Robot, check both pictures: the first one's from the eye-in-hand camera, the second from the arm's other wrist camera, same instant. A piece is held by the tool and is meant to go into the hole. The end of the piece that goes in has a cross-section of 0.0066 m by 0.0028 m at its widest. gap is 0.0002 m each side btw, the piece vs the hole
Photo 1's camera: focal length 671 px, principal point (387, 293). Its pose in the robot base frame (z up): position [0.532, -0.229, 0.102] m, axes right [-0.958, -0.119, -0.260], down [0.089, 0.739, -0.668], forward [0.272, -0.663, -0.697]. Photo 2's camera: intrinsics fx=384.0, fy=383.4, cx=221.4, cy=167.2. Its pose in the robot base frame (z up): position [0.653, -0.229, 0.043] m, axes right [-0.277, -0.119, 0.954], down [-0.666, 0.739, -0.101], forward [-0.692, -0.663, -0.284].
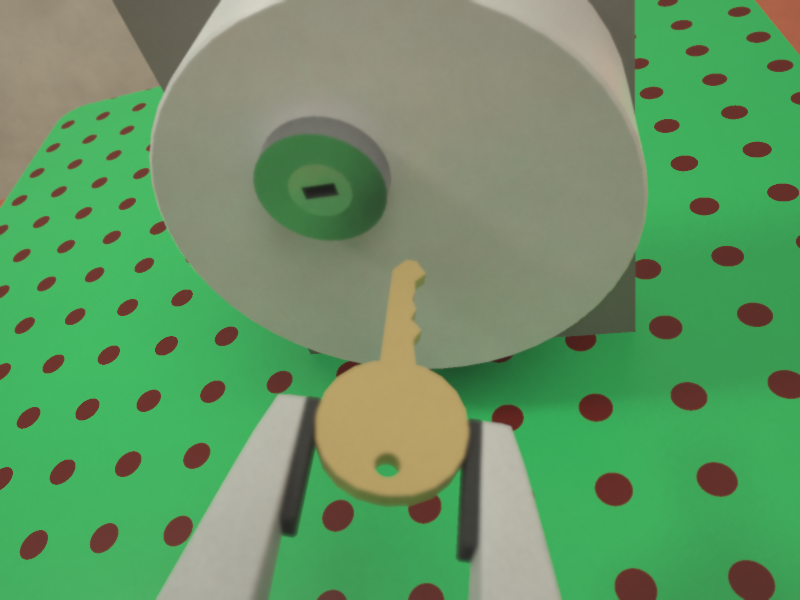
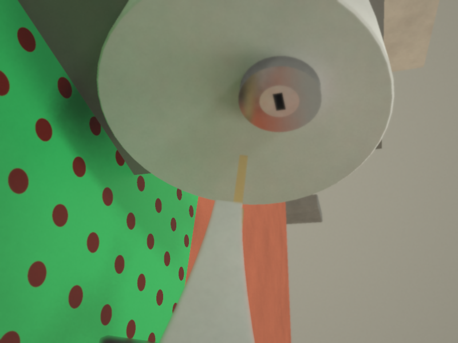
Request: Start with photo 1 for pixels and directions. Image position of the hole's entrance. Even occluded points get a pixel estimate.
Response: (320, 191)
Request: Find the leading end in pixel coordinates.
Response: (410, 265)
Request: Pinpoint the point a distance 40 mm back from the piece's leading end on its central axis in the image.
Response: (389, 450)
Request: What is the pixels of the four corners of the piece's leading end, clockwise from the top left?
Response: (406, 259), (416, 261), (415, 270), (405, 269)
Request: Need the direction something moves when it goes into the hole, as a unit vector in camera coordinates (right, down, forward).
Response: [0.12, -0.74, 0.66]
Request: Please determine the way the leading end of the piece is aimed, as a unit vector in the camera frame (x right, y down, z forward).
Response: [0.11, -0.74, 0.66]
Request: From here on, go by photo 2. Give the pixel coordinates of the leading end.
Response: (243, 157)
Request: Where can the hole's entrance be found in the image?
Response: (279, 101)
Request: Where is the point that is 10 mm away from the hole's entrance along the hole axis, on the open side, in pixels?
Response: (278, 122)
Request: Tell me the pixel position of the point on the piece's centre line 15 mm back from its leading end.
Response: (239, 191)
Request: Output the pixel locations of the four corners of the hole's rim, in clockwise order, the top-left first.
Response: (272, 93), (282, 92), (285, 109), (276, 110)
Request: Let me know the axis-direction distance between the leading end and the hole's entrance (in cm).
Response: 0.78 cm
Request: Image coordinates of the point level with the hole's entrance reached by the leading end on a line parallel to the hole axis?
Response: (245, 141)
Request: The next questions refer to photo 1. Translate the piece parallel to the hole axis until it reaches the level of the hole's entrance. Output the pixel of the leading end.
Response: (414, 238)
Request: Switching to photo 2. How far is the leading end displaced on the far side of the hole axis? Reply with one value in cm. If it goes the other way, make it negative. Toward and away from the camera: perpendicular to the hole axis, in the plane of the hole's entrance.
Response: +1.86
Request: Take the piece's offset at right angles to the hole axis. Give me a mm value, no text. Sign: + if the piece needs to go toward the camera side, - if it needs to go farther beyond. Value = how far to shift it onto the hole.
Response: 18.6
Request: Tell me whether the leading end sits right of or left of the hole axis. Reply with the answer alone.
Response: Left
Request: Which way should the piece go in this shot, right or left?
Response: It should go right.
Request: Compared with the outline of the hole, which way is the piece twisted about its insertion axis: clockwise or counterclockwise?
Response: It's twisted clockwise.
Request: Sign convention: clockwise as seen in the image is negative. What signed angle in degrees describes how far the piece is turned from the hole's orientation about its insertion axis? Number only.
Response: -19
